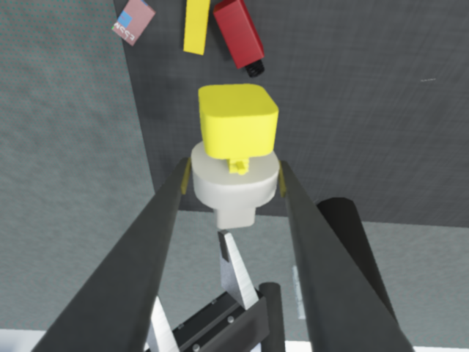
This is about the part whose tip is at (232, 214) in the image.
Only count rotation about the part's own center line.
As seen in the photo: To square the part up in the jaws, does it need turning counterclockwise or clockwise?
clockwise
